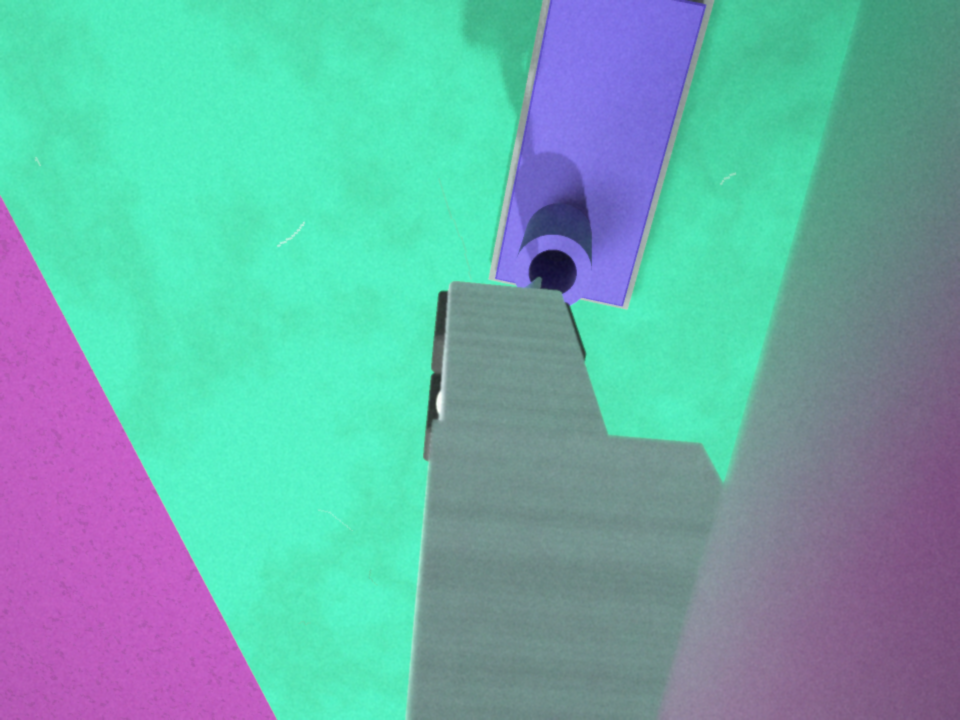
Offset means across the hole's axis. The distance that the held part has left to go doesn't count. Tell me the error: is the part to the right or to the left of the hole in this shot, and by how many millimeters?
To the left, 2.9 millimeters
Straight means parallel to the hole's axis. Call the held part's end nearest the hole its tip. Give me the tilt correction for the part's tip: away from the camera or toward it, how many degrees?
Toward the camera, 7°
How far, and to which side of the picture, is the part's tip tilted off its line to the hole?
4° to the right
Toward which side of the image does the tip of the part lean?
Right
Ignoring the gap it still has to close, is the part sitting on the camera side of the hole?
No
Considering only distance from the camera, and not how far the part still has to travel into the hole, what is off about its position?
It is too far from the camera
